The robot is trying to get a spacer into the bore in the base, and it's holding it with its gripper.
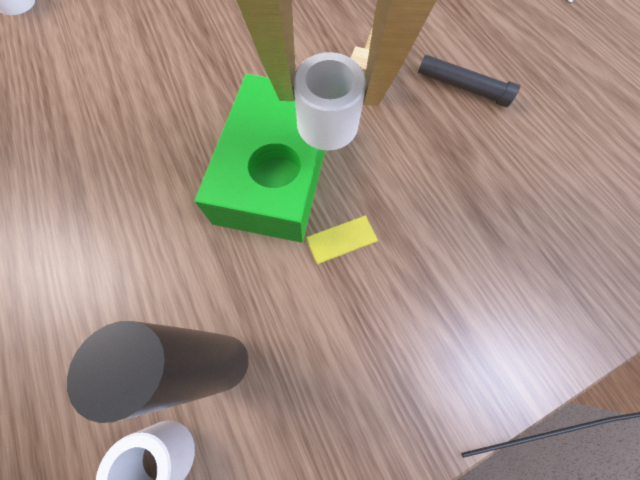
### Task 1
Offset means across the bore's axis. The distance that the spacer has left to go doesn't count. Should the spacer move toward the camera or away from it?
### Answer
toward

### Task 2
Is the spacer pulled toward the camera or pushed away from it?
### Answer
pushed

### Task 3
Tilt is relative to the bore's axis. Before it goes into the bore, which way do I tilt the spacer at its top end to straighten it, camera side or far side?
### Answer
Far side

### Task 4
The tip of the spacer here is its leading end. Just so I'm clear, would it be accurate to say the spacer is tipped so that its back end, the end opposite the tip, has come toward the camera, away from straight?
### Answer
Yes

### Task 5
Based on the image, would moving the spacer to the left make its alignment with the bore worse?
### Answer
No

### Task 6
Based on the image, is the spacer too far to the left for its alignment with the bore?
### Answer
No
